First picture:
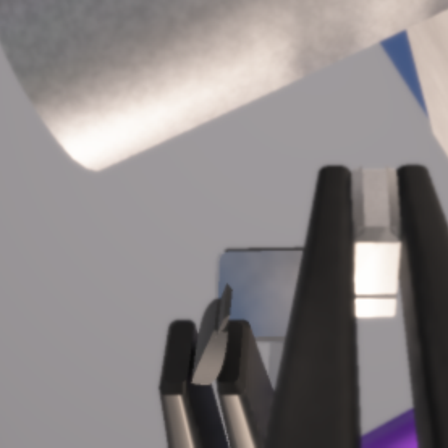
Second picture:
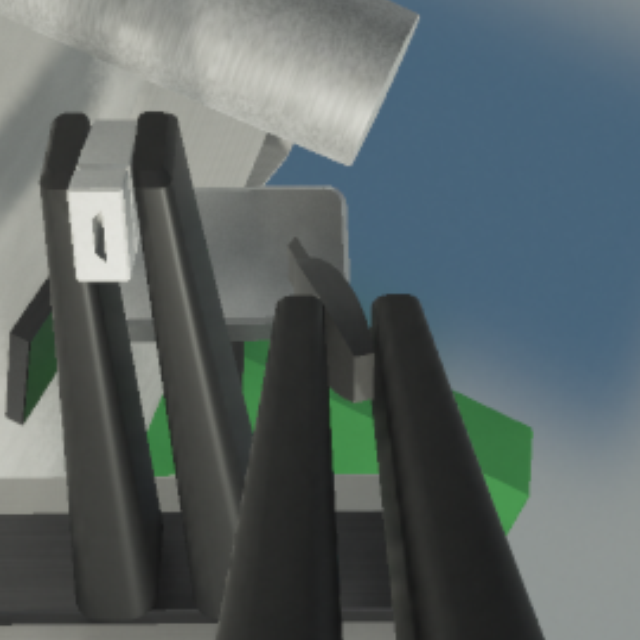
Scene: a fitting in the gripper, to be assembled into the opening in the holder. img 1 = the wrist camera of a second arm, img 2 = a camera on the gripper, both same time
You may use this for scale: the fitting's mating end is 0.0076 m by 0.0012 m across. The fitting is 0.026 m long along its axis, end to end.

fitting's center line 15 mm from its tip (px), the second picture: [330, 323]
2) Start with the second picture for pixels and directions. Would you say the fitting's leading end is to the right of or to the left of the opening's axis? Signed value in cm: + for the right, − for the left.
+2.56
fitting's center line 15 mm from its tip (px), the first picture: [211, 341]
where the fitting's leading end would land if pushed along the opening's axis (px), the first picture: [226, 293]
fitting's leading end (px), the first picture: [228, 301]
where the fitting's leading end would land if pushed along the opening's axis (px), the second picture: [291, 250]
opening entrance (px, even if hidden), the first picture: [372, 280]
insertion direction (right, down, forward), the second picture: [0.01, -0.42, 0.91]
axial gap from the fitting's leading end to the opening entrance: 0.27 cm
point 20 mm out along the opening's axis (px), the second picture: [74, 321]
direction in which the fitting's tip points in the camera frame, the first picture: [0.29, -0.71, -0.64]
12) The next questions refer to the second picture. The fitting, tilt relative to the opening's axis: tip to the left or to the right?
left
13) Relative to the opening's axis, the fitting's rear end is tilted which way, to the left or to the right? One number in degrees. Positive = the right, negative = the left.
+18
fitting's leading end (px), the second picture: [291, 260]
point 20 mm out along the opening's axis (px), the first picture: [369, 335]
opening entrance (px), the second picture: [98, 236]
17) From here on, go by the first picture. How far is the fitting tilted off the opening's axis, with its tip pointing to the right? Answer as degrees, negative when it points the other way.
+18
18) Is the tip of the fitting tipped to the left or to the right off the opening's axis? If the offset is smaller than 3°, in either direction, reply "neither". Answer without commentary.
right
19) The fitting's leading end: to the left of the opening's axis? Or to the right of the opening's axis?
left
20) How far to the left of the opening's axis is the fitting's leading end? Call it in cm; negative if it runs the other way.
+2.57
